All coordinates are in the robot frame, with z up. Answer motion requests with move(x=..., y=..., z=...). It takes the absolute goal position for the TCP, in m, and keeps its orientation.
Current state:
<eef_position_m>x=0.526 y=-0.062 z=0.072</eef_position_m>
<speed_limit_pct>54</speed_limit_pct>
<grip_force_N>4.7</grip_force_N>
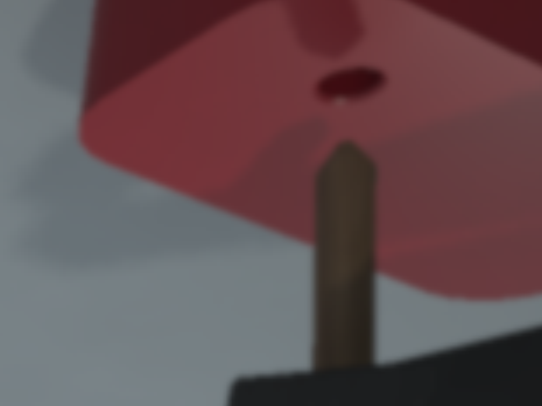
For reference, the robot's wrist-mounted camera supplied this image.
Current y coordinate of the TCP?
-0.062
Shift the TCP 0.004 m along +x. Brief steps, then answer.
Now at x=0.526 y=-0.062 z=0.072
Move by x=0.004 y=0.000 z=0.000
x: 0.526 + 0.004 = 0.530
y: -0.062 + 0.000 = -0.062
z: 0.072 + 0.000 = 0.072
Answer: move(x=0.530, y=-0.062, z=0.072)
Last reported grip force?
4.7 N
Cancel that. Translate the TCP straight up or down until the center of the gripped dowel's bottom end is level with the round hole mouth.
move(x=0.526, y=-0.062, z=0.066)
